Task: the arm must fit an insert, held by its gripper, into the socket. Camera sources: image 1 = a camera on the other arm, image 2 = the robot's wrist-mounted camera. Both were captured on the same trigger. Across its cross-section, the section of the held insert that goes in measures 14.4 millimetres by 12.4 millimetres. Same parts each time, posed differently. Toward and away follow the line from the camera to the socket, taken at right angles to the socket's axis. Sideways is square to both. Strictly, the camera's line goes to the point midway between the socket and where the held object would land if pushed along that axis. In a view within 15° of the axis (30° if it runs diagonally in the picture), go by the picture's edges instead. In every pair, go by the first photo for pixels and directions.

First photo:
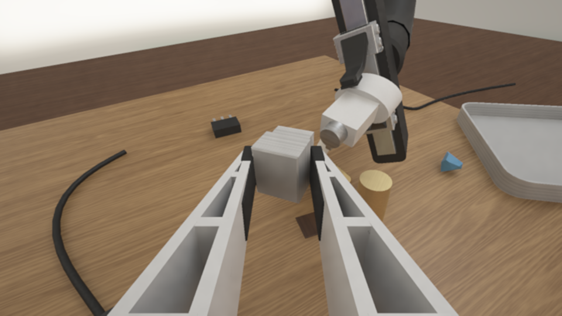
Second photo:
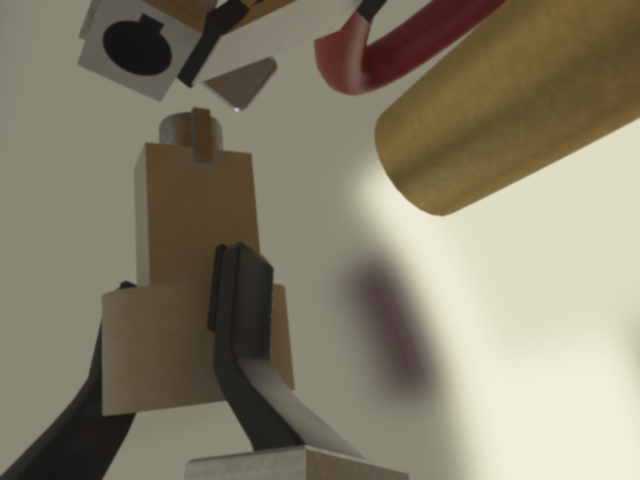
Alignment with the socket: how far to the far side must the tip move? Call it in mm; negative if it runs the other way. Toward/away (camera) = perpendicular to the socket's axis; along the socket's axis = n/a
6.6
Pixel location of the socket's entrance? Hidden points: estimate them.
[295, 148]
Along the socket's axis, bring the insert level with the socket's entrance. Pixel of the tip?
[322, 152]

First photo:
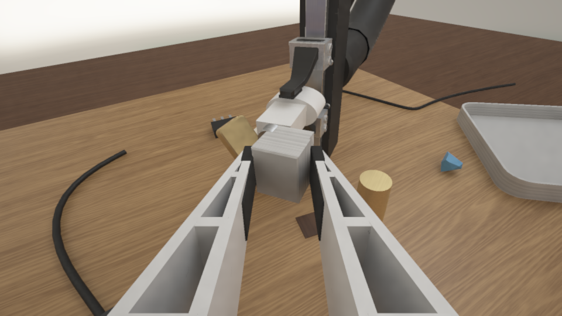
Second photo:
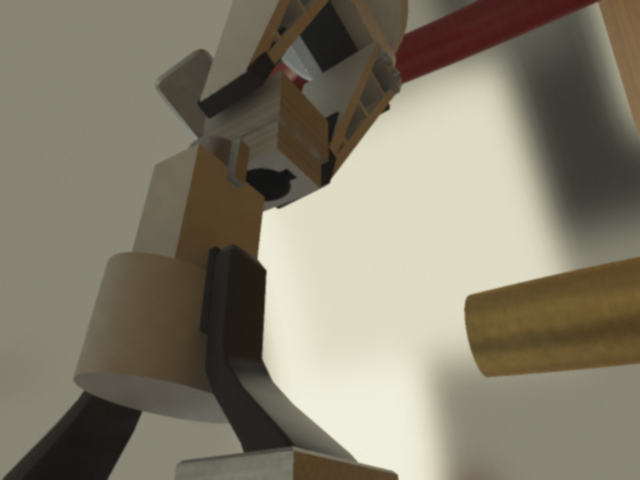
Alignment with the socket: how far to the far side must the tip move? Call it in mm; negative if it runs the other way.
-10.0
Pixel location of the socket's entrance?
[295, 148]
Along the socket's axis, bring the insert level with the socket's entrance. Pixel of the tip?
[265, 142]
